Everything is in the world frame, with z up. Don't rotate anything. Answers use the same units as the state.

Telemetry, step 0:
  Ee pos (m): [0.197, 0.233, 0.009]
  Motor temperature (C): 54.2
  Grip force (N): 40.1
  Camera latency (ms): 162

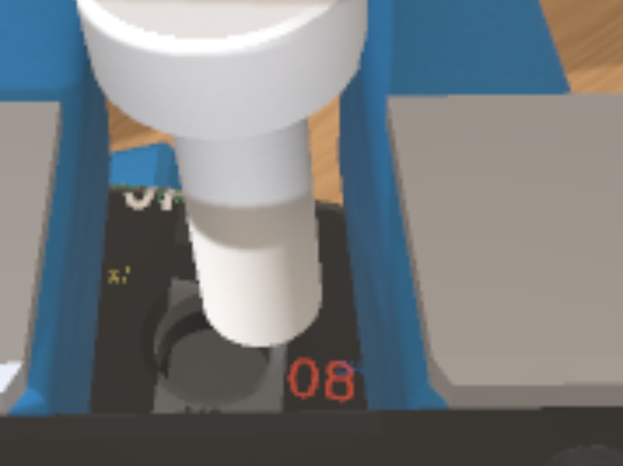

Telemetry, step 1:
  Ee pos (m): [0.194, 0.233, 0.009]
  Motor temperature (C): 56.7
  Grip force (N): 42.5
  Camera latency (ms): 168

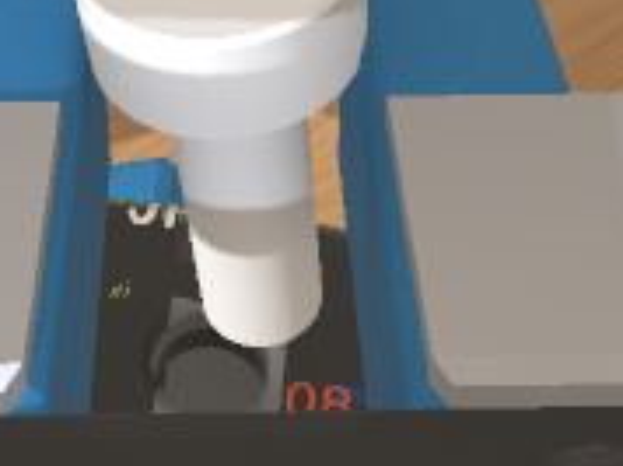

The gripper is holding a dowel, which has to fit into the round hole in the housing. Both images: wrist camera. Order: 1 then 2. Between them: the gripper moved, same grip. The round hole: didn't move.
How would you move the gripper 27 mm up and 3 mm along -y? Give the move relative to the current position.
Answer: [0.000, -0.003, 0.027]
